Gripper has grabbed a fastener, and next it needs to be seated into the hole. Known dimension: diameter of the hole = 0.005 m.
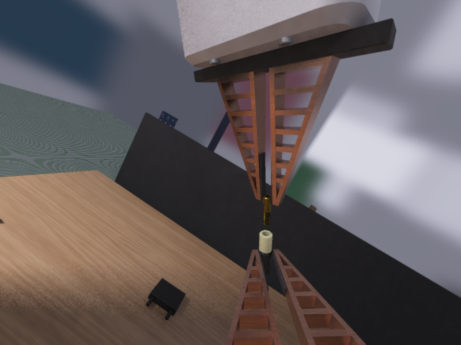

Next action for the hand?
It's lined up and straight, so guide it straight in.
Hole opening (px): [266, 233]
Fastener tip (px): [266, 223]
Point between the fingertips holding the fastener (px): [268, 200]
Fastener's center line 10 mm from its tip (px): [267, 209]
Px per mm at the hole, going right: 1.6
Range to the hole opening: 12.5 cm
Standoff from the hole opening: 7.0 mm
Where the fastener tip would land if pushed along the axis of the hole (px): [266, 233]
